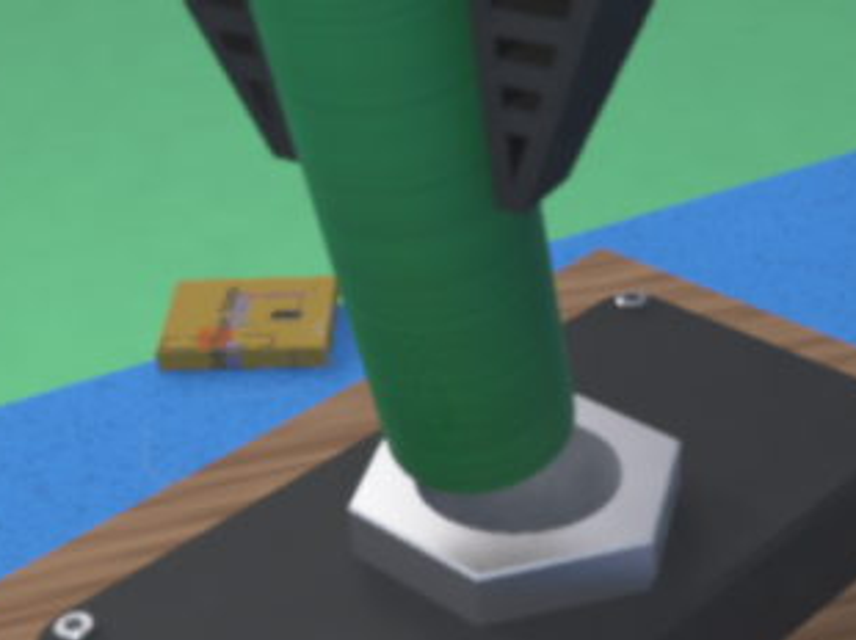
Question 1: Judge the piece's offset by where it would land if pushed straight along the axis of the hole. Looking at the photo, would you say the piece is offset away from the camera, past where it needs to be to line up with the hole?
No
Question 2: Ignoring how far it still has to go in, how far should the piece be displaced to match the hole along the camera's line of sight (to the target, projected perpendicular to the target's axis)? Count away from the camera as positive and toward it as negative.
+5.1 mm
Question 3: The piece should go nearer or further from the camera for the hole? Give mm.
Further, 5.1 mm.
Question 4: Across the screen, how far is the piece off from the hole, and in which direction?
4.2 mm to the left
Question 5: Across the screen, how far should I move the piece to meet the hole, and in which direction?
4.2 mm to the right
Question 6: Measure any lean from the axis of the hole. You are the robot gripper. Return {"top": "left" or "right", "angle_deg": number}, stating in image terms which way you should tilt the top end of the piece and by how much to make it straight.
{"top": "right", "angle_deg": 7}
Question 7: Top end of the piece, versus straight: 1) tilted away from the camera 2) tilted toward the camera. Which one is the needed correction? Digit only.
1
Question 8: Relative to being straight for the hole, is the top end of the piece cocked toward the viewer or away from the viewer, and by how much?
Toward the viewer, 14°
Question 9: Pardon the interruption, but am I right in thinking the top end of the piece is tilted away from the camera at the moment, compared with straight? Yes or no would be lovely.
No
